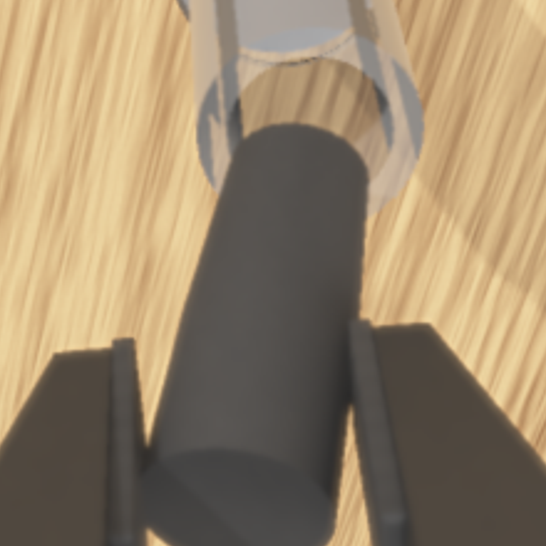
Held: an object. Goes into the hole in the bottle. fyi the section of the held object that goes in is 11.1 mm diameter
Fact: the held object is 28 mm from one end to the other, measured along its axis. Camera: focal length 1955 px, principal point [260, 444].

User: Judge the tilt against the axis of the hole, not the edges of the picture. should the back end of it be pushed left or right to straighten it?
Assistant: right
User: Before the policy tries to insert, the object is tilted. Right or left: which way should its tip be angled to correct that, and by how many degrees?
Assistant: Left, 13.4 degrees
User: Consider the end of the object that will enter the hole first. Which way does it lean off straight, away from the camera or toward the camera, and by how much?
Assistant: Toward the camera, 14.9°
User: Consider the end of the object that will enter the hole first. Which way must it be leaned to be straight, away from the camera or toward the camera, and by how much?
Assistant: Away from the camera, 14.9°
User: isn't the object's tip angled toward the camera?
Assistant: yes
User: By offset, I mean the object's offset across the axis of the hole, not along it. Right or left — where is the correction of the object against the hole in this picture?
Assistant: Right
